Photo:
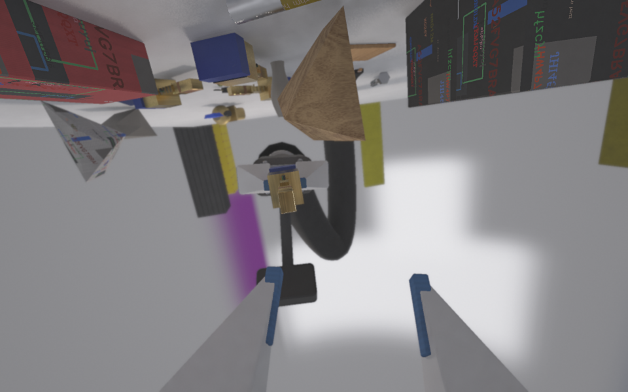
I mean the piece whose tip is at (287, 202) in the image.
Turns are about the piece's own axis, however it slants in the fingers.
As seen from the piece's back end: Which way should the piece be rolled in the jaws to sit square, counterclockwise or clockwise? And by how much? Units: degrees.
Counterclockwise, 6°

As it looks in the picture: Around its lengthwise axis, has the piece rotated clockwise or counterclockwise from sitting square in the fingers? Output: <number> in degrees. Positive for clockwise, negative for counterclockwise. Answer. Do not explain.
-6
